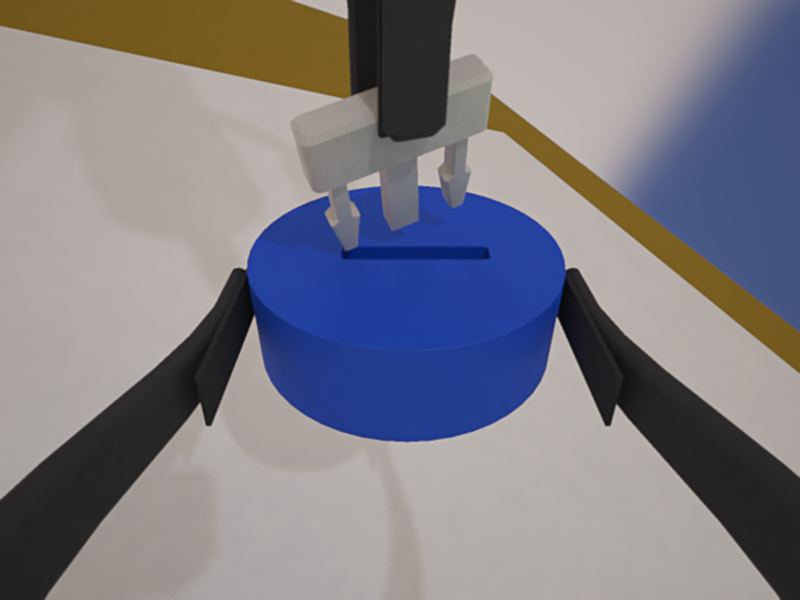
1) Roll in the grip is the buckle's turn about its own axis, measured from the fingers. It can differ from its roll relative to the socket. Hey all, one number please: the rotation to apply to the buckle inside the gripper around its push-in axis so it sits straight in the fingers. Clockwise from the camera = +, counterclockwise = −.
-2°
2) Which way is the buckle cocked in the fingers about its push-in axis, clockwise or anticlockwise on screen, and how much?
clockwise, 2°
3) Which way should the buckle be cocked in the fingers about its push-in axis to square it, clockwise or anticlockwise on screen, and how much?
anticlockwise, 2°
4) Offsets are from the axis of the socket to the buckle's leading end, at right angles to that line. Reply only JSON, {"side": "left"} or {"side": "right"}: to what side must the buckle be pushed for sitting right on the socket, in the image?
{"side": "right"}
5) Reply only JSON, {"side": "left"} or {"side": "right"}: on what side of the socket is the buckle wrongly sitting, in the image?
{"side": "left"}
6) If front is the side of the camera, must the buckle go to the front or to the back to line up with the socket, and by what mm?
To the front, 4 mm.
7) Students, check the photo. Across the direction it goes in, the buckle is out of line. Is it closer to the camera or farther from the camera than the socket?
Farther
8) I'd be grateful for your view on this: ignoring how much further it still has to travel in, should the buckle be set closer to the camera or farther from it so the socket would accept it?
closer
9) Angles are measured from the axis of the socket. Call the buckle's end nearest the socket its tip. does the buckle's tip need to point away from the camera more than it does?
no
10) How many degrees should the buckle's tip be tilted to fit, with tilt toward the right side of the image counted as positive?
-2°
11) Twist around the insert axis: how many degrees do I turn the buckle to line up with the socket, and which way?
24°, clockwise
